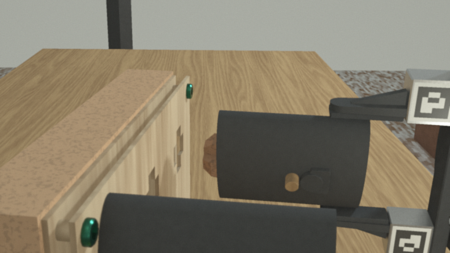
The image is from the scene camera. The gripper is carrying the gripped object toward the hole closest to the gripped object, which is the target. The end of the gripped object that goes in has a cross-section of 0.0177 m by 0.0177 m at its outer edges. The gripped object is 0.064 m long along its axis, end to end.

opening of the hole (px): [178, 149]
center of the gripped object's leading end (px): [205, 154]
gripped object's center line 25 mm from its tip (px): [265, 158]
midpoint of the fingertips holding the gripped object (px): [324, 162]
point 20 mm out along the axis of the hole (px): [226, 152]
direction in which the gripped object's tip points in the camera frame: [-0.99, -0.06, 0.11]
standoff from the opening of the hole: 11.4 mm
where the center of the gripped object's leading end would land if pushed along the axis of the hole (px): [178, 153]
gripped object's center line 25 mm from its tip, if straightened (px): [265, 158]
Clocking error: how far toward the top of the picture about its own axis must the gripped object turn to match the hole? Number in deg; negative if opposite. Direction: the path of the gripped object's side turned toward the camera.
19
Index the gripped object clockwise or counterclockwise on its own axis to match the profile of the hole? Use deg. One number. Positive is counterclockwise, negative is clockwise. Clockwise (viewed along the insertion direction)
-19
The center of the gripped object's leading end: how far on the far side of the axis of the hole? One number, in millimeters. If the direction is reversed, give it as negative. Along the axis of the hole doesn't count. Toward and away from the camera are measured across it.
-0.9
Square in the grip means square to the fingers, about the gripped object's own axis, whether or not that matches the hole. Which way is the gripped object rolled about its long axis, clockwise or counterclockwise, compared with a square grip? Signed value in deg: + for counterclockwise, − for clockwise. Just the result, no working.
15
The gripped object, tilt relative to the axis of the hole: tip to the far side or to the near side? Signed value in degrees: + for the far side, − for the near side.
0
